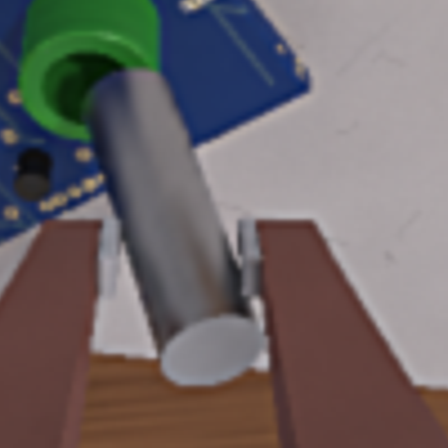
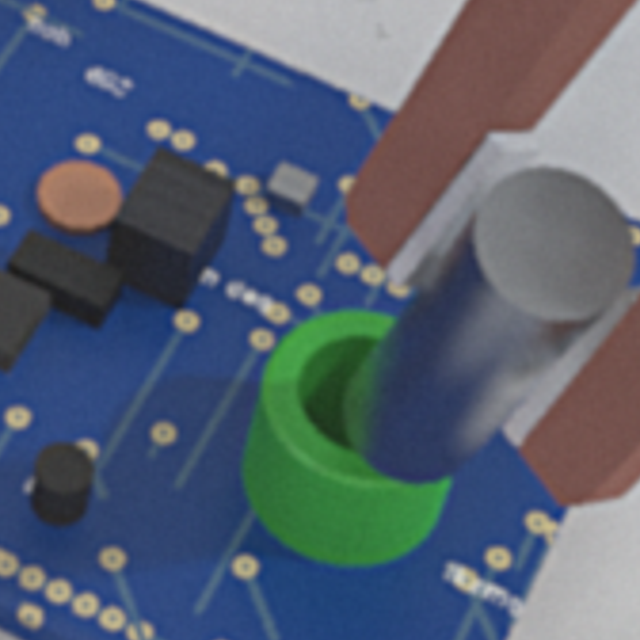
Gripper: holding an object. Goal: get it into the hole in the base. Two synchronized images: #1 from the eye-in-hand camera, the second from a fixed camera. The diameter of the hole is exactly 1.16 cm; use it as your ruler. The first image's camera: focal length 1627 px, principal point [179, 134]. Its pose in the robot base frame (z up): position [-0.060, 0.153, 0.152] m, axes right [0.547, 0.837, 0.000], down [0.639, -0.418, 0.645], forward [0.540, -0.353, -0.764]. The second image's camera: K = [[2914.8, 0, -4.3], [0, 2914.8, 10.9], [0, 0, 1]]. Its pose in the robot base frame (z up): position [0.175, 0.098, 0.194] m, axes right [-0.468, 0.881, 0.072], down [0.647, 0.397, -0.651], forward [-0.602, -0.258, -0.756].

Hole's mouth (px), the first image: [88, 89]
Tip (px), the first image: [127, 104]
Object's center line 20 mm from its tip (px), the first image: [168, 223]
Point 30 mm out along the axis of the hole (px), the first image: [76, 262]
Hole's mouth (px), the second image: [367, 394]
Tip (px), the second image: [412, 416]
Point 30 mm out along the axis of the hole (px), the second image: [436, 170]
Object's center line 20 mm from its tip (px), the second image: [480, 333]
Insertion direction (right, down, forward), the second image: [-0.07, 0.65, 0.76]
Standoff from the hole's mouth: 3.3 mm
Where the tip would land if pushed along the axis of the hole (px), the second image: [404, 439]
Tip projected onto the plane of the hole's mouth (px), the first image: [128, 87]
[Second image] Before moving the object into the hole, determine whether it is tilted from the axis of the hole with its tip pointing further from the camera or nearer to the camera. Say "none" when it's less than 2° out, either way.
Further
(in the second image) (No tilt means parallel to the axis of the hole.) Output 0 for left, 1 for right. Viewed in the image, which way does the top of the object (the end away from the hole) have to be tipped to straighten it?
0
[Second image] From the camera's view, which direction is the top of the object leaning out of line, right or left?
Right
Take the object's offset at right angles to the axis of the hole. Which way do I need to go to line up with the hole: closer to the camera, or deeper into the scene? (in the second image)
Deeper into the scene.
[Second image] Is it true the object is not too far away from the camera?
Yes
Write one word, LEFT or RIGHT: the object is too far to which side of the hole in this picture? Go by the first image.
RIGHT
